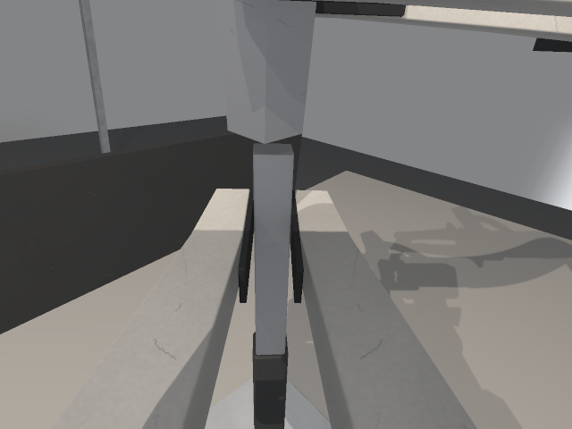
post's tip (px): (272, 148)
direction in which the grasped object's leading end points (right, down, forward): [-0.06, 0.71, 0.71]

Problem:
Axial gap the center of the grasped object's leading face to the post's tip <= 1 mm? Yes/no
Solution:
no
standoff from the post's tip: 6.3 mm
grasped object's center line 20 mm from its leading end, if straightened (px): (266, 22)
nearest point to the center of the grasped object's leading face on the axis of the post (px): (273, 122)
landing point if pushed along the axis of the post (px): (265, 148)

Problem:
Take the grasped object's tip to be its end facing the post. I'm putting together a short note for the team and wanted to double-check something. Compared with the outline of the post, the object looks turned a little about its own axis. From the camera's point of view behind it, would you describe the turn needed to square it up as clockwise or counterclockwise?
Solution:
Counterclockwise

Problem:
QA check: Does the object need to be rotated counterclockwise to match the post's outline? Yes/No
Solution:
Yes

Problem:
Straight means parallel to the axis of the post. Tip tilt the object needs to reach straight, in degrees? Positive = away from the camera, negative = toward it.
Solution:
-17°

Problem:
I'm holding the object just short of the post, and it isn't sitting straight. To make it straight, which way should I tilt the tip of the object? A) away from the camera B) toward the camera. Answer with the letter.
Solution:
B
